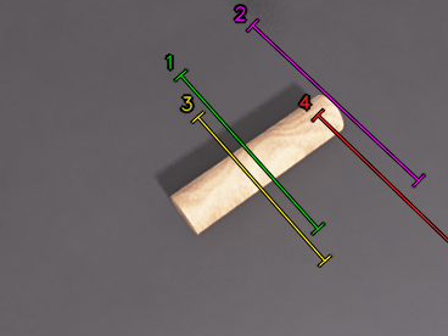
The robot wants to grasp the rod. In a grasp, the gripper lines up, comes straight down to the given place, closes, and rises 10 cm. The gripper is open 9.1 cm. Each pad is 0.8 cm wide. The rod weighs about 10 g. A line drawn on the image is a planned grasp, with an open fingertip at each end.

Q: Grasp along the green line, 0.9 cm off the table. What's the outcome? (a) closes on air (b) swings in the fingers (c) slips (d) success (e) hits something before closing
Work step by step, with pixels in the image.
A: Open fingertips: [180, 75] and [318, 228]
Way in: clear.
The fingers overlap it by 0.9 cm from their tips.
Width at the pads: 1.6 cm
Once gripped, the pads press on it about 5° from head-on.
Weight: about 10 g
Center of mass: [260, 161], 0.1 cm horizontally from the middle of where it's gripped
The pads can hold that.
Answer: d
